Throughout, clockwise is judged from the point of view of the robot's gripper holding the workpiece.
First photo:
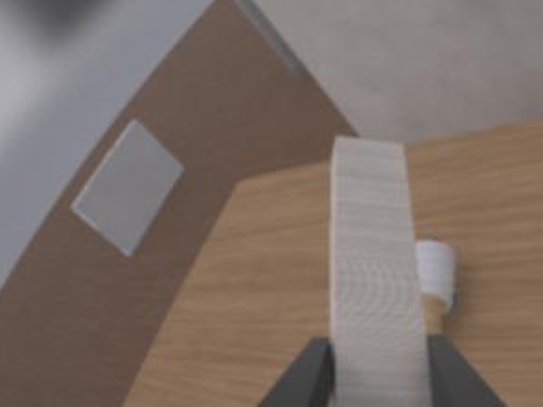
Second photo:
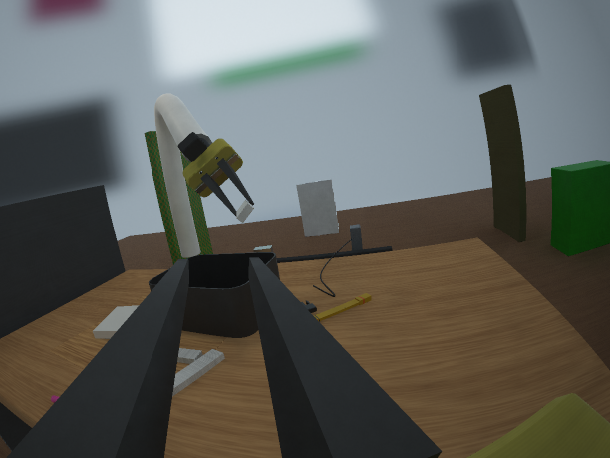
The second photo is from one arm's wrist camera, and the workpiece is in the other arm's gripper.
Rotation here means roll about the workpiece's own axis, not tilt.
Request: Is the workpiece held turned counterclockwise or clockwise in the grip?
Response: Clockwise

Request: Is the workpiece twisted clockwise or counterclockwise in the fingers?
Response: Clockwise
